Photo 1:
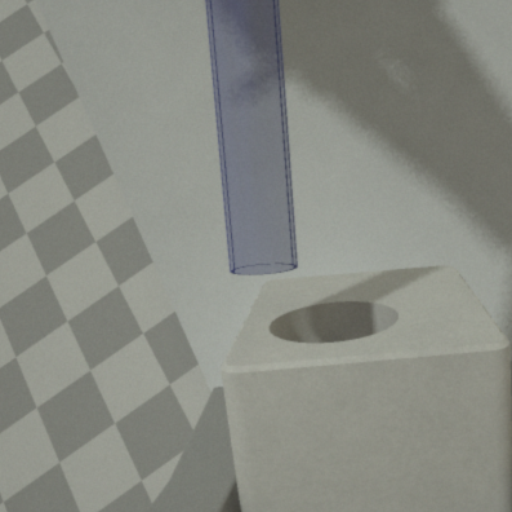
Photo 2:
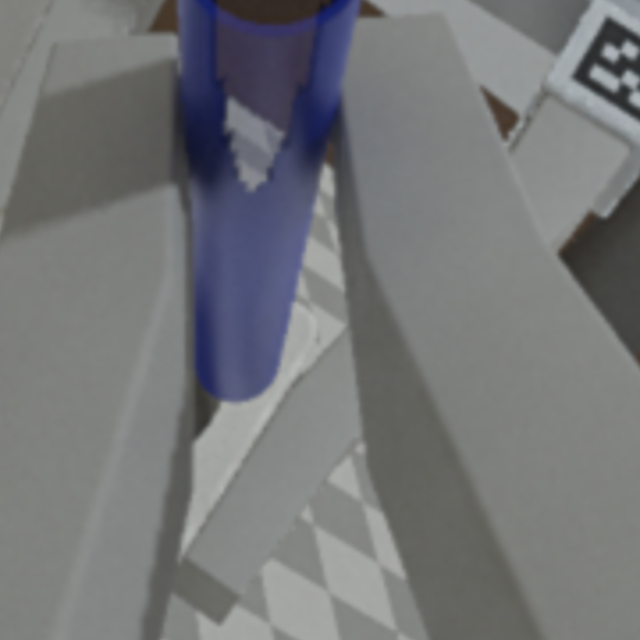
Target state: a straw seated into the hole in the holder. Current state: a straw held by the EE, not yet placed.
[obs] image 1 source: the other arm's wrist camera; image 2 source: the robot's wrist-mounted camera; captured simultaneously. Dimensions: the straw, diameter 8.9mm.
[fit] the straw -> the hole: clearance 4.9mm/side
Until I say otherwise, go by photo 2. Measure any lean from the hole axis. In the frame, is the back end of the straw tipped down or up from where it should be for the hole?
down
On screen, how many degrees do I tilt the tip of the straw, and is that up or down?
2°, down
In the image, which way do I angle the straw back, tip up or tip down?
Tip down
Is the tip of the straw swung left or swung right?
It's swung right.
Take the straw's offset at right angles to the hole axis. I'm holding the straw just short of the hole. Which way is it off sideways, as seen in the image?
Right.
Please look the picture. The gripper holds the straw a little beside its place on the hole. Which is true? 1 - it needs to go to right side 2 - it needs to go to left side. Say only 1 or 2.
2
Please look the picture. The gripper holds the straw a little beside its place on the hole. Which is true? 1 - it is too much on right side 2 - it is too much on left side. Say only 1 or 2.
1
